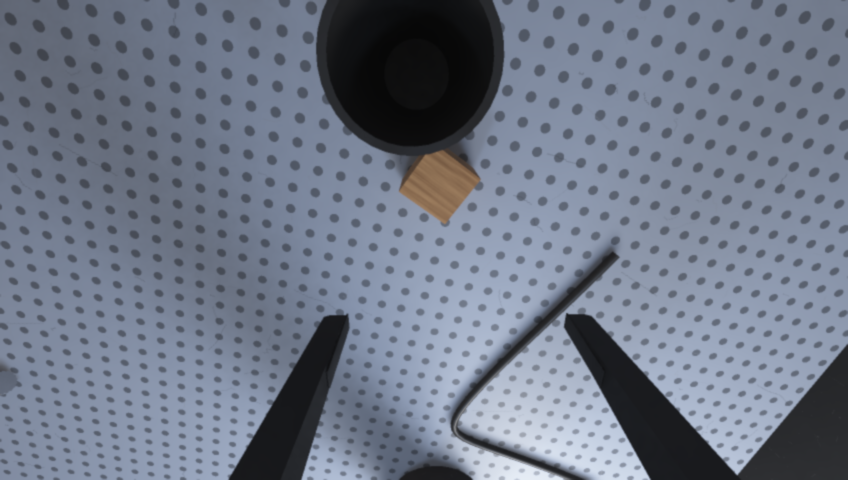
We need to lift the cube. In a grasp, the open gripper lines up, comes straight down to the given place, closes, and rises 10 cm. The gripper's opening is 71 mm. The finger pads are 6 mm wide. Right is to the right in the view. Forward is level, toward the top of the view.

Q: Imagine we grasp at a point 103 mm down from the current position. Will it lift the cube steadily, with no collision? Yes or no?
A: No
